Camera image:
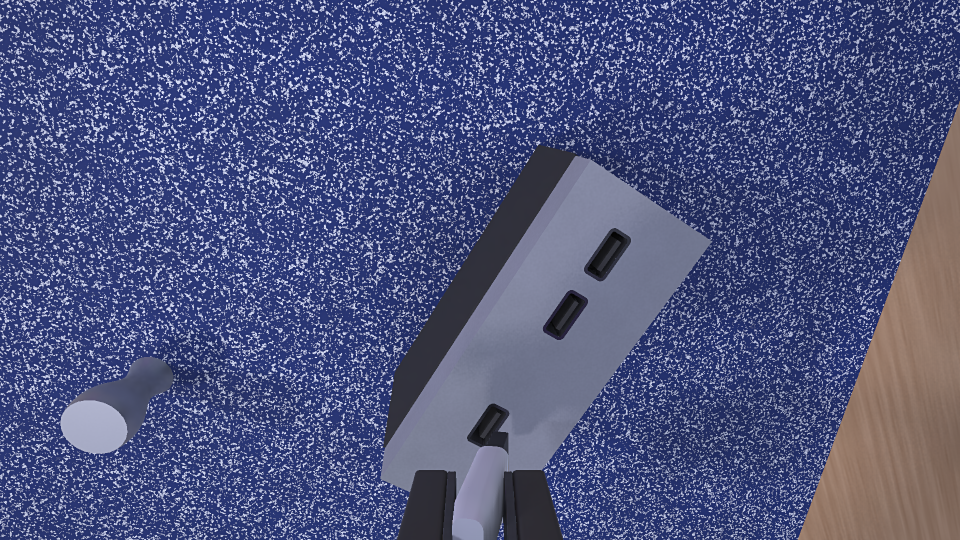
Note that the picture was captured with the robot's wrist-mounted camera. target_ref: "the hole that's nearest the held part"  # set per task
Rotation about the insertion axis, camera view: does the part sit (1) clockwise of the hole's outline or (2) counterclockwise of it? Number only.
2
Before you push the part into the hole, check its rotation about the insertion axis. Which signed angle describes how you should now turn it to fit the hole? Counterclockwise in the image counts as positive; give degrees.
-32.5°
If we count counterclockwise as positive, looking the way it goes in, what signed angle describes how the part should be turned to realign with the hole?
-32.5°
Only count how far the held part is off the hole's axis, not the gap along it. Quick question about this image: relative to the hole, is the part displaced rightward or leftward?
It's displaced rightward.
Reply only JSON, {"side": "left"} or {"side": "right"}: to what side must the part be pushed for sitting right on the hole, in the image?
{"side": "left"}
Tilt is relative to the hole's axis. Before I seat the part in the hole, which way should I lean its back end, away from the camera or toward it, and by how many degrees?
Away from the camera, by 14.5 degrees.
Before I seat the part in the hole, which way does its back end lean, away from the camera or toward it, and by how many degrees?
Toward the camera, by 14.5 degrees.
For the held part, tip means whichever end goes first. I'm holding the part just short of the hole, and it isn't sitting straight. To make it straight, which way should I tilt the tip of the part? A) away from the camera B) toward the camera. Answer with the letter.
B
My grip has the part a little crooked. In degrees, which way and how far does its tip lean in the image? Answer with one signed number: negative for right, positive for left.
-14.0°
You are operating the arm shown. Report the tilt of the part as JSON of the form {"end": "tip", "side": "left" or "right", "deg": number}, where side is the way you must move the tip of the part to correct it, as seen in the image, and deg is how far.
{"end": "tip", "side": "left", "deg": 14.0}
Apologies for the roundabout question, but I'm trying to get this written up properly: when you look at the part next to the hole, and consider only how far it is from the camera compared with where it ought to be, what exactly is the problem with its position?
It's too far from the camera
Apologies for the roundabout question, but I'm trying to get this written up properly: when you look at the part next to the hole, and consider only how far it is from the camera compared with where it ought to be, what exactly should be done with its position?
Move it closer to the camera
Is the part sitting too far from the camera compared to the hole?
Yes
